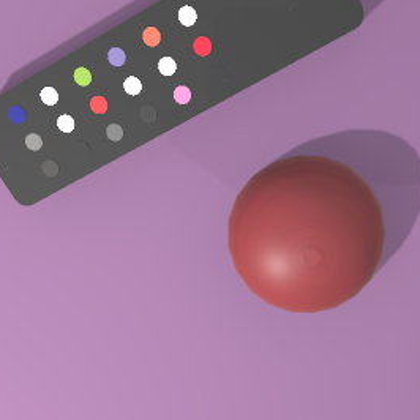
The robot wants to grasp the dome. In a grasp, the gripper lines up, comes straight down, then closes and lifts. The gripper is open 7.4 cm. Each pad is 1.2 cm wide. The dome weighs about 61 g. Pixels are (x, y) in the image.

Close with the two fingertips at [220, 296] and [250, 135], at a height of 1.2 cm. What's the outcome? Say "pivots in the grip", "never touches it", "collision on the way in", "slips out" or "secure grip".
slips out
